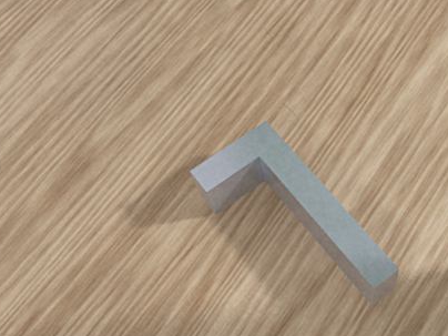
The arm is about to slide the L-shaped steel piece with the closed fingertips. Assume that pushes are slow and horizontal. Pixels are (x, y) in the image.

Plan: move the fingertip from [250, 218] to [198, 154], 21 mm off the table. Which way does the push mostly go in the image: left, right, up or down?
up

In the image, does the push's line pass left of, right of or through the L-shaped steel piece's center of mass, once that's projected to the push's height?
Left of it

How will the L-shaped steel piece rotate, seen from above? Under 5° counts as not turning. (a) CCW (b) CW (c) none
b
